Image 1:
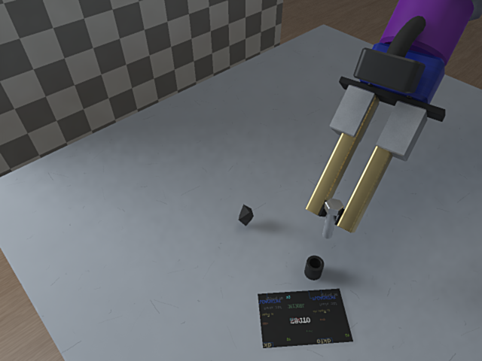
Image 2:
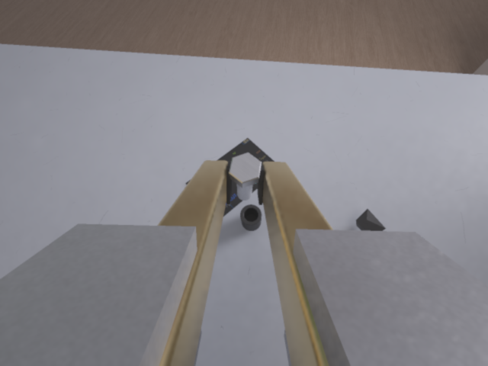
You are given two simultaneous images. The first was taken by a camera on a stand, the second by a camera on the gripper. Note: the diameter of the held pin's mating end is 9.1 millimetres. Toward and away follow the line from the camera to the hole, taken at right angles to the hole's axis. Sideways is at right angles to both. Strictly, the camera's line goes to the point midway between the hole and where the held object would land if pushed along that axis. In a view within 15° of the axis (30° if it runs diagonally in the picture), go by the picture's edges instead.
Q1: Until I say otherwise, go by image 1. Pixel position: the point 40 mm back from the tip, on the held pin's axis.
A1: [334, 205]

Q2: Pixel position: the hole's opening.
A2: [315, 262]

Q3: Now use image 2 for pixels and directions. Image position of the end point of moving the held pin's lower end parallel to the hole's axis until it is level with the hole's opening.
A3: [246, 217]

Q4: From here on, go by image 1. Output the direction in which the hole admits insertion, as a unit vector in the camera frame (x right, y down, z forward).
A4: [-0.01, 0.69, 0.72]

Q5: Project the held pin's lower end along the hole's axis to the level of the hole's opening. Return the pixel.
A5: [319, 263]

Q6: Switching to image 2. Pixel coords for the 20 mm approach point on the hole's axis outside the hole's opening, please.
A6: [250, 206]

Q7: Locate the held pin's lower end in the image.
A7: [244, 194]

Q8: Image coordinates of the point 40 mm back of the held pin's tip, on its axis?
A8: [245, 169]

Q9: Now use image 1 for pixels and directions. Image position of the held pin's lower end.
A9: [326, 235]

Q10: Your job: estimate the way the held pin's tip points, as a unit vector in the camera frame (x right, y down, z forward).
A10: [-0.02, 0.77, 0.64]

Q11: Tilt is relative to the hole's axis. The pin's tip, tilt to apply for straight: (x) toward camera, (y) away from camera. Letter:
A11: y

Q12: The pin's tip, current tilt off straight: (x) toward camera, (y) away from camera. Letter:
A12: x

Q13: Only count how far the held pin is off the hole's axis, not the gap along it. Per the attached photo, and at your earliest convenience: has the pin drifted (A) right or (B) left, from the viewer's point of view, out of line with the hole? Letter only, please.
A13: A

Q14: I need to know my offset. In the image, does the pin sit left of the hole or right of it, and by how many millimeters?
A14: Right of it, 4 mm

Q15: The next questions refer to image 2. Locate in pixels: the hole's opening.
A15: [250, 214]

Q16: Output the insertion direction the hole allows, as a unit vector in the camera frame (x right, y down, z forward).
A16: [0.05, 0.46, 0.88]

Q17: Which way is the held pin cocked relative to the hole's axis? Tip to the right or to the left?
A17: left

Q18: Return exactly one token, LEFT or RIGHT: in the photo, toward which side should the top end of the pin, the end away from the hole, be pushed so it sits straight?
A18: LEFT
